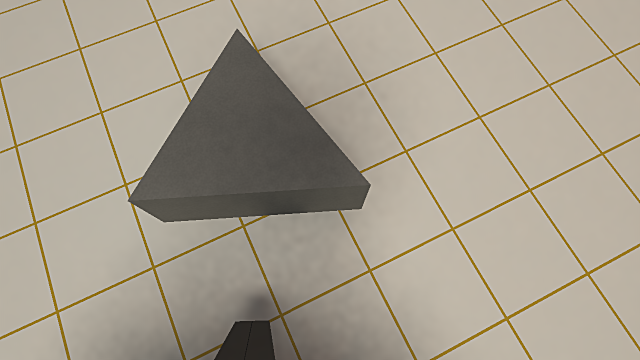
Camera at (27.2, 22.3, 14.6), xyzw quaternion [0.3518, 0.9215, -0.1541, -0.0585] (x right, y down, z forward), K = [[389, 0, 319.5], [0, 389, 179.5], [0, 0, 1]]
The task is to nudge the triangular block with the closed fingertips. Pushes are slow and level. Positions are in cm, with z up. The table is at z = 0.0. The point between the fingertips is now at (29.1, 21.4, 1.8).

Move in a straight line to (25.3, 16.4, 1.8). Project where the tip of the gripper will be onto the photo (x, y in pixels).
(251, 147)

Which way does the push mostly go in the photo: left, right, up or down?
up

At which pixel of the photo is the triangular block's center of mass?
(252, 150)

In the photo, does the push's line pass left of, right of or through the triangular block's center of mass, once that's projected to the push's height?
Through it

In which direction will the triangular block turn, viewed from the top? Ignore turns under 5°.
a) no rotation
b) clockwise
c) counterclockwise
a
